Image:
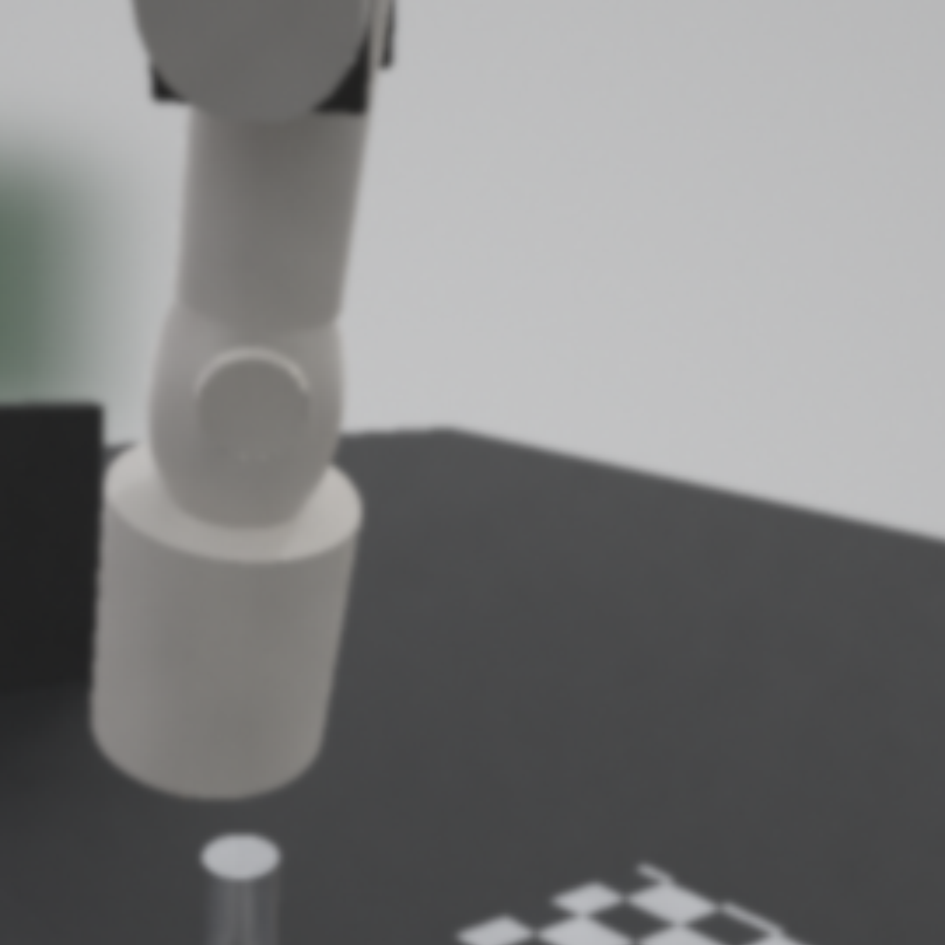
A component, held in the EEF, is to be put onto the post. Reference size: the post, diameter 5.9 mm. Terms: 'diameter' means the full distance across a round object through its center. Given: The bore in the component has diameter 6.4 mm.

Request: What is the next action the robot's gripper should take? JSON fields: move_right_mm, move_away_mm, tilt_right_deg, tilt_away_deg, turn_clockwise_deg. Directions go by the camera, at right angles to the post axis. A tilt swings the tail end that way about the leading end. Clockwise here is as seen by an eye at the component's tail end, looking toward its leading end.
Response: {"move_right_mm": 2.6, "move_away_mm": -0.8, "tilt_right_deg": -5, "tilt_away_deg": 10, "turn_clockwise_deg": 0}
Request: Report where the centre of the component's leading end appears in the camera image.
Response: (207, 725)
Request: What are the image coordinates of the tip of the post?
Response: (240, 856)
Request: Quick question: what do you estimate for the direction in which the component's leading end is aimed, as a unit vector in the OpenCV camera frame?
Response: [-0.16, 0.80, 0.58]
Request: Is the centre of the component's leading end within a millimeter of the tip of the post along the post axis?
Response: No
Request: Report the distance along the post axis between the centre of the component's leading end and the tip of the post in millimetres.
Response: 11 mm
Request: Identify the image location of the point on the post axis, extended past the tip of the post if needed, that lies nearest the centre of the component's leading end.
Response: (242, 730)
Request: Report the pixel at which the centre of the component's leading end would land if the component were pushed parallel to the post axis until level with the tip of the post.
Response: (208, 851)
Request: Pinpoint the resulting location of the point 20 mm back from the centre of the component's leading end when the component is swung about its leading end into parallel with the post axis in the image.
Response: (207, 472)
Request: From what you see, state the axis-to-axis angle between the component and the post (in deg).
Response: 11°
